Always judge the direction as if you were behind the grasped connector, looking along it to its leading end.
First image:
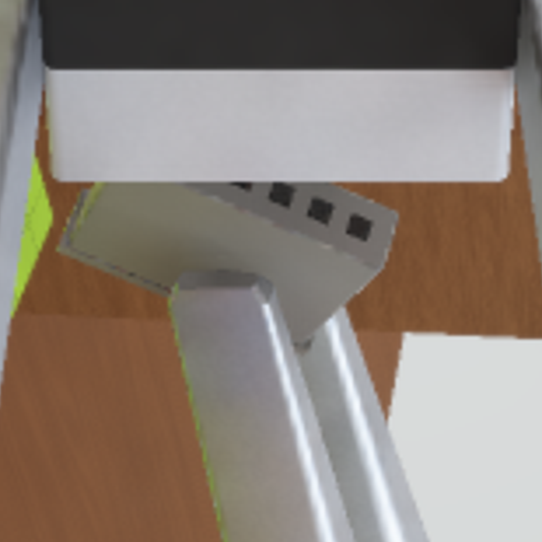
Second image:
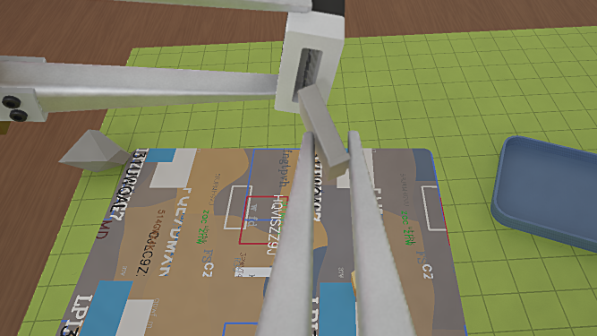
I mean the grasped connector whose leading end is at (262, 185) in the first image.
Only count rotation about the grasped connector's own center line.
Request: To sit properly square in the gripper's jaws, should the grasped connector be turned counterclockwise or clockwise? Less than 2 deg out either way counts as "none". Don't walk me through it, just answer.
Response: counterclockwise
